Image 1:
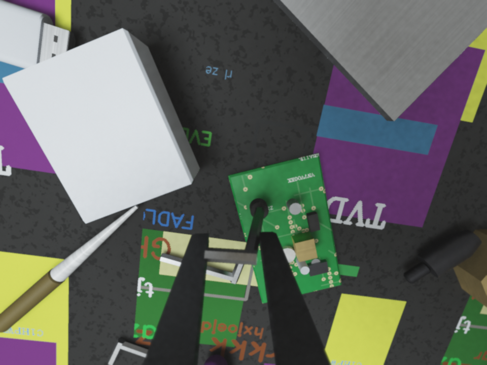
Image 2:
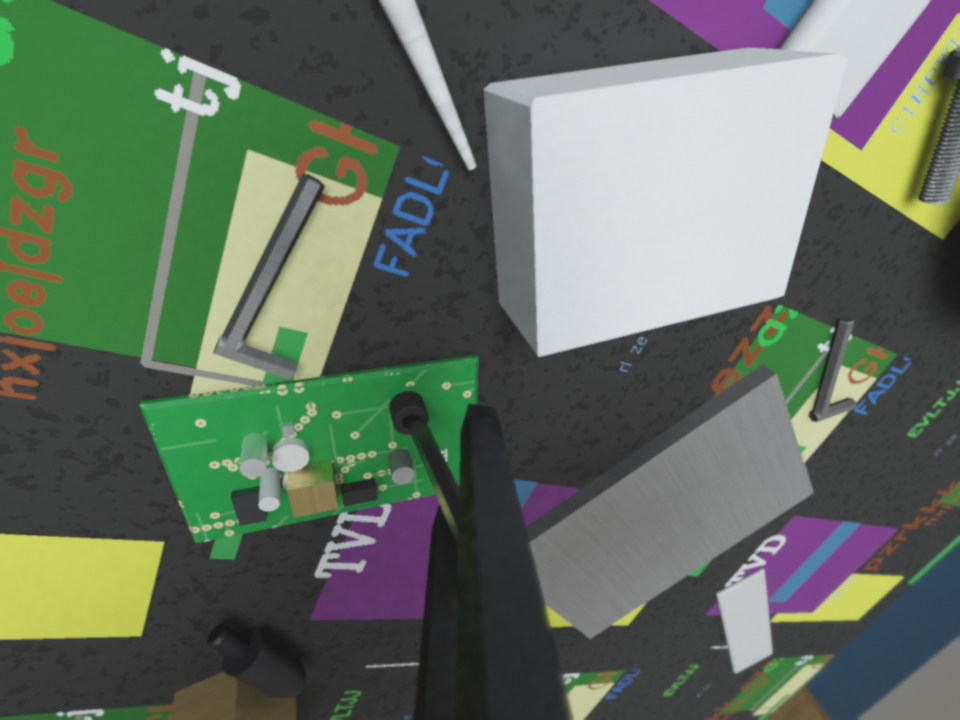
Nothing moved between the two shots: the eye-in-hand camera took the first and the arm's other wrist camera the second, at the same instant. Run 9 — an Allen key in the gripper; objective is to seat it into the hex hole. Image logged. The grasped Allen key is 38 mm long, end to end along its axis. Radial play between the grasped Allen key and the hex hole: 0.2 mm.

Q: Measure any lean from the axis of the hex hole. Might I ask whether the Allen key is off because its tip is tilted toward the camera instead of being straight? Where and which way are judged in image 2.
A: No
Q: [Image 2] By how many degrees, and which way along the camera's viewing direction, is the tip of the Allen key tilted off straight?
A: 9° away from the camera
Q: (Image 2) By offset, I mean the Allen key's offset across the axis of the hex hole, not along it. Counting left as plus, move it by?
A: 1 mm
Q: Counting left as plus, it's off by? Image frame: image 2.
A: -1 mm
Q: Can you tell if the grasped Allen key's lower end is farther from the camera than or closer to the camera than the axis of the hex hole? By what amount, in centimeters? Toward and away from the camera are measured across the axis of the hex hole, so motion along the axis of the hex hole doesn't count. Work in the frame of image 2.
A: 0.0 cm
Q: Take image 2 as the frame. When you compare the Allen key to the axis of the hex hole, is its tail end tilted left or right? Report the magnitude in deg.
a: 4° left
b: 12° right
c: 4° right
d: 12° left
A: c
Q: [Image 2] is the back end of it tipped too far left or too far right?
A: right
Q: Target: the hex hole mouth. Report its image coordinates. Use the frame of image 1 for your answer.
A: [259, 211]
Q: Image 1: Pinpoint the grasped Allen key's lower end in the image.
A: [259, 211]
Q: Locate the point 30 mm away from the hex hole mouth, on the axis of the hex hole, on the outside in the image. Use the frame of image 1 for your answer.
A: [269, 246]
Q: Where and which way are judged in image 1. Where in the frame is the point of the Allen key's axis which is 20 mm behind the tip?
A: [255, 232]
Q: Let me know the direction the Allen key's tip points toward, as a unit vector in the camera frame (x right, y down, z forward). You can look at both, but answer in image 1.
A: [0.14, -0.25, 0.96]
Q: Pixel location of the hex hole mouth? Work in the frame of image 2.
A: [411, 421]
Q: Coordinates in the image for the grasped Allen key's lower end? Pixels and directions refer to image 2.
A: [418, 427]
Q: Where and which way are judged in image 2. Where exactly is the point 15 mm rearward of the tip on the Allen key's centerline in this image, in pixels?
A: [436, 467]
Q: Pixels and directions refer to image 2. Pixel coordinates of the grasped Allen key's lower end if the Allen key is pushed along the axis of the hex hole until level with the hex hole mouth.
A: [416, 421]
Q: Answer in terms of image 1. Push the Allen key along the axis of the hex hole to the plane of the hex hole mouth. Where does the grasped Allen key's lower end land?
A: [259, 209]
